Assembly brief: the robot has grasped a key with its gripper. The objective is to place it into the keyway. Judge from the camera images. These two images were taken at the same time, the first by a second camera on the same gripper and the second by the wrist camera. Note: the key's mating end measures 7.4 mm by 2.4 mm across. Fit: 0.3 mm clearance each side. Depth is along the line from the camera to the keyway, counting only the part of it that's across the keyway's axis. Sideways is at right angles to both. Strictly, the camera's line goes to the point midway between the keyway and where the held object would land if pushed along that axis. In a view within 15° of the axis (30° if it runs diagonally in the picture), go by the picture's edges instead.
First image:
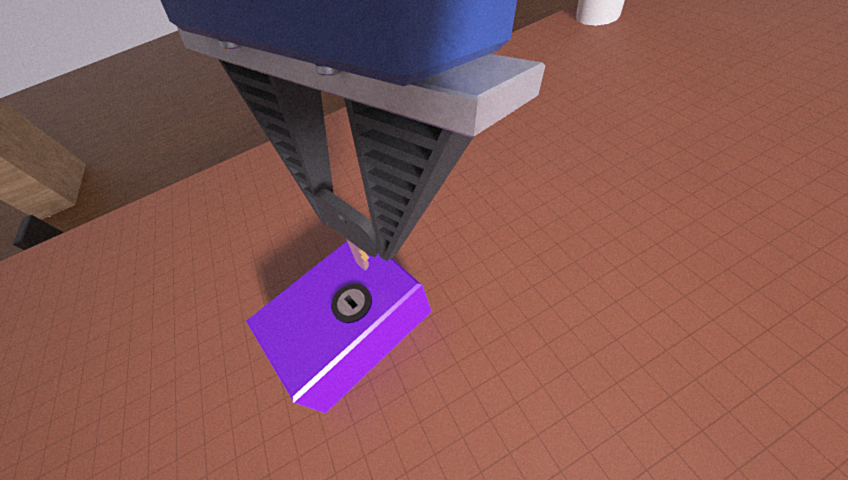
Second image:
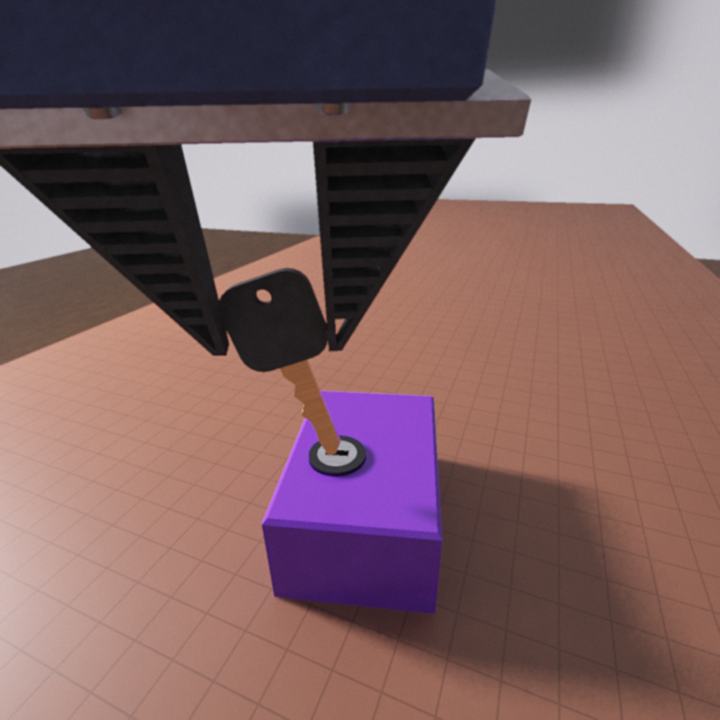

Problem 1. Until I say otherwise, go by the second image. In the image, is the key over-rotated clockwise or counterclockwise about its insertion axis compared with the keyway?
counterclockwise
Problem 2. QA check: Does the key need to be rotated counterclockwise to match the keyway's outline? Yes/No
No
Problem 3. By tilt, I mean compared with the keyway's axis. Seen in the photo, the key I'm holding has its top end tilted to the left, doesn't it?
Yes
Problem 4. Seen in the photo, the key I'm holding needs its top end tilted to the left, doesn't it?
No
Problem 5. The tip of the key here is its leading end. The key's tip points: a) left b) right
b
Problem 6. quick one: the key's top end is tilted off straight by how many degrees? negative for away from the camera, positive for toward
-3°
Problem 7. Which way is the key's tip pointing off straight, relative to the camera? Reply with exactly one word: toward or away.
toward
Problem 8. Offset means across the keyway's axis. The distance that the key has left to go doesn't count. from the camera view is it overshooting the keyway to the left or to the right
to the left
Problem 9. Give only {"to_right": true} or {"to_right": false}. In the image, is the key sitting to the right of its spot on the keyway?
{"to_right": false}
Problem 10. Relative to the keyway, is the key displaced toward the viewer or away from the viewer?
Toward the viewer
